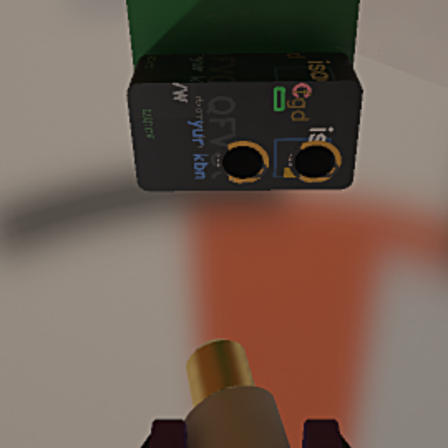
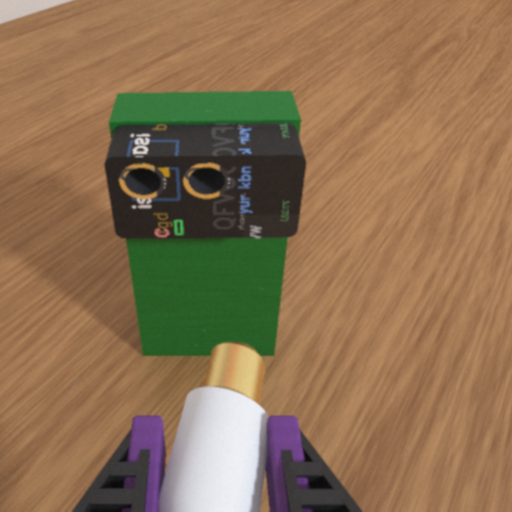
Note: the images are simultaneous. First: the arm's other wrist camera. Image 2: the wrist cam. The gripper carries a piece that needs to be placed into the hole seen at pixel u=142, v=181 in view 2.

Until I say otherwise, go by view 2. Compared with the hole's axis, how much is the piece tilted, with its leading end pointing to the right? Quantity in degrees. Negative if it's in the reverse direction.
15

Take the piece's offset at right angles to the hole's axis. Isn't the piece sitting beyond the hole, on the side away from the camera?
No
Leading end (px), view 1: [213, 352]
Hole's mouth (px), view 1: [314, 161]
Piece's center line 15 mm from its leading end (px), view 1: [231, 423]
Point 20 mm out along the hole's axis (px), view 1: [324, 203]
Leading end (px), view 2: [239, 352]
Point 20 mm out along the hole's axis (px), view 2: [136, 222]
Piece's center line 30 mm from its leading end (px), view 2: [209, 500]
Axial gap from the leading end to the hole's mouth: 65.1 mm
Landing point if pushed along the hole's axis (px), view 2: [227, 177]
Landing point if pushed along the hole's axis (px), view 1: [219, 167]
